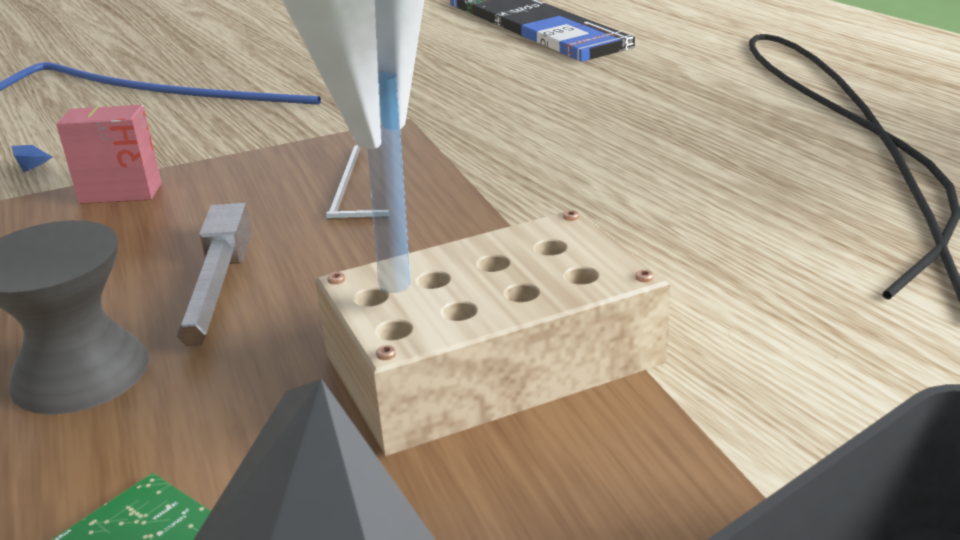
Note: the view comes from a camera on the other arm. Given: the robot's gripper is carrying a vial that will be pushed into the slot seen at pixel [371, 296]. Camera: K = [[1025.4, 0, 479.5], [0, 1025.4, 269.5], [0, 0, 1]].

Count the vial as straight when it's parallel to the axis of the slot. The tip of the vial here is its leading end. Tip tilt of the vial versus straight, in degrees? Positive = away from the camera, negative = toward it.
-3°
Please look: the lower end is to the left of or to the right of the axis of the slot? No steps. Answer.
Right
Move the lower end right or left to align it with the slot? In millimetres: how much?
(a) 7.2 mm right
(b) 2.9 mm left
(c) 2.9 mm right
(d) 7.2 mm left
d
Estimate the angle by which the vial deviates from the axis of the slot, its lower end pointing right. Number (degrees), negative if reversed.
-2
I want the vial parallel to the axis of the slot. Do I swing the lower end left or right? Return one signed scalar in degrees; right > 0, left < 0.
2
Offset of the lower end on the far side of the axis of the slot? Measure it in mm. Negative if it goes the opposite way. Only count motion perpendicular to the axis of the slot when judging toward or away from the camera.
-7.6
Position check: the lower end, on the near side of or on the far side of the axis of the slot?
Near side
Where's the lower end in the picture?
(394, 286)
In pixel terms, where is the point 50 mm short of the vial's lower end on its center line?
(382, 120)
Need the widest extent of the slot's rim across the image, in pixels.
33 px
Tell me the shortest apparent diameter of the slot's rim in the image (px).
17 px
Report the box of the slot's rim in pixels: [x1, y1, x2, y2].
[354, 288, 387, 305]
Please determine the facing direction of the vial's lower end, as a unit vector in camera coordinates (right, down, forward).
[0.03, 0.89, 0.45]
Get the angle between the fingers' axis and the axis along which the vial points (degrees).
5 deg
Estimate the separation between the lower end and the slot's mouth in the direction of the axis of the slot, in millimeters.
7.1 mm
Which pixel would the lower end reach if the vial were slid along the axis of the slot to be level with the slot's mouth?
(397, 307)
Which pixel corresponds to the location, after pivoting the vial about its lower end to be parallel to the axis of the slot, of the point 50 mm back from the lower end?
(375, 124)
